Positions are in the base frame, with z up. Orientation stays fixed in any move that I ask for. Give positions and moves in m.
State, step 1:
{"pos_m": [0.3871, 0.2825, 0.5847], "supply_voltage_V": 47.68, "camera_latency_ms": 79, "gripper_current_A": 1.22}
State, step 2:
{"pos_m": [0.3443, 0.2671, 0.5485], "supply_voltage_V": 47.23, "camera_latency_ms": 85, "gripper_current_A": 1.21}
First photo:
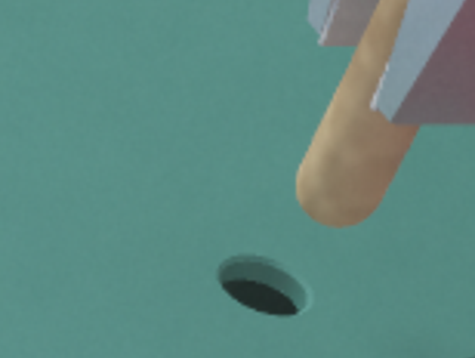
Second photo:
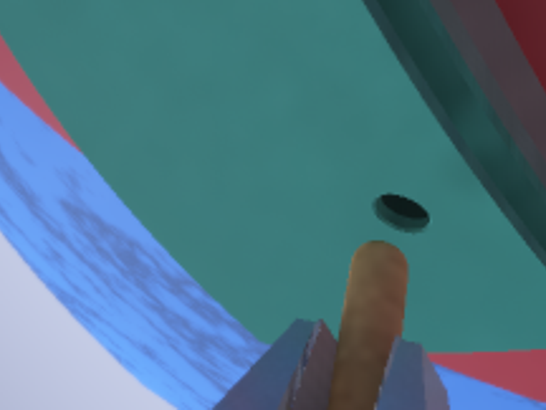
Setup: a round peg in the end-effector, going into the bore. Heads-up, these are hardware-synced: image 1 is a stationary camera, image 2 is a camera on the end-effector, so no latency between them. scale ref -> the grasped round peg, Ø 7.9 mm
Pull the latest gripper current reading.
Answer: 1.21 A
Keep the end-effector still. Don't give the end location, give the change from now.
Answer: [0.0000, 0.0000, 0.0000]
